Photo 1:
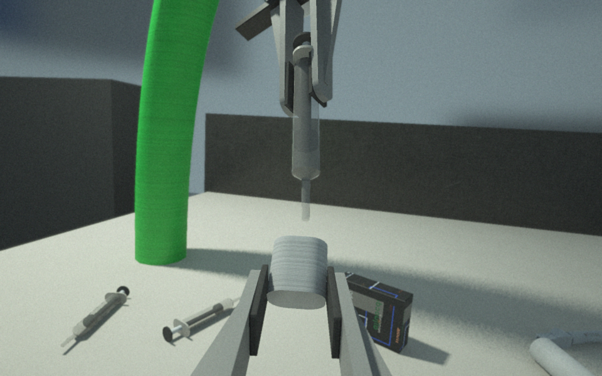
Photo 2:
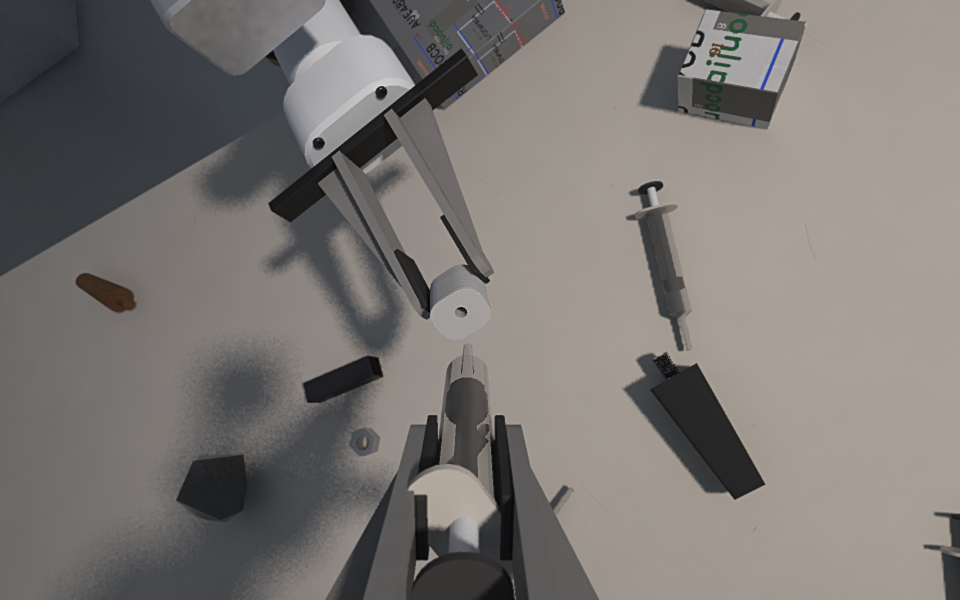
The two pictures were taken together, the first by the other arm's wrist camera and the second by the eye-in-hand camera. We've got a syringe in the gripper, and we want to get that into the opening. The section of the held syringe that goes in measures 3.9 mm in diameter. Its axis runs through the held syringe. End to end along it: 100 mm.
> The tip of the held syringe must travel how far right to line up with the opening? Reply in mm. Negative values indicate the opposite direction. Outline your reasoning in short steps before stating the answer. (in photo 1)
Tip at (305, 220), opening at (298, 246)
Gap along the axis ≈ 14.6 mm
Pushed straight in, it lands at (303, 252)
Its miss has a component of 4.8 px right
Scale that way ≈ 2.66 px/mm
Offset = 4.8 / 2.66 = 1.8 mm
Final answer: -1.8
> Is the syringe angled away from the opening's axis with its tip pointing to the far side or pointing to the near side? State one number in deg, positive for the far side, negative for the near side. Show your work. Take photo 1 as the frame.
Tip at (305, 220)
50 mm back along its center line: (306, 119)
If it were straight, that would be at (312, 135)
The difference has a component of 16.9 px to the near side
At about 1.55 px/mm, that's 16.9 / 1.55 = 10.9 mm
Its tail end leans asin(10.9 / 50) = 13° that way, so its tip points to the far side
Final answer: 13
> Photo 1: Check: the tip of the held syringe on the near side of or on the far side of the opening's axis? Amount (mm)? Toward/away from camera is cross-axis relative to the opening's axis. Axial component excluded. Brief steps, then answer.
Photo 1: tip at (305, 220), opening at (298, 246)
Photo 2: tip at (468, 347), opening at (461, 312)
Let g be the gap along the axis, d the offset away from photo 1's camera, and s the offset to the right in photo 1
s ≈ 1.8 mm
In photo 1 it looks 10.7 mm out along the axis: 0.89 g - 0.46 d = 10.7
In photo 2 it looks 11.6 mm out along the axis: 0.5 g + 0.73 d + 0.47 s = 11.6
Solving: g = 14.5 mm, d = 4.8 mm
Final answer: far side, 4.8 mm
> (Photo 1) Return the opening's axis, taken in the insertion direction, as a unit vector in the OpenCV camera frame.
[-0.08, 0.79, -0.61]
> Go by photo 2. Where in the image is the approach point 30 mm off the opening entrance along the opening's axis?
(466, 363)
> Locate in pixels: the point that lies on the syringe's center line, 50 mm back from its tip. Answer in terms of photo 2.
(466, 424)
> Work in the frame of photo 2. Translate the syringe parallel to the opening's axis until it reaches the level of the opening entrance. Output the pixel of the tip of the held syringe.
(465, 324)
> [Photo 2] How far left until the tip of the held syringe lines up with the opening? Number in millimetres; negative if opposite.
1.0
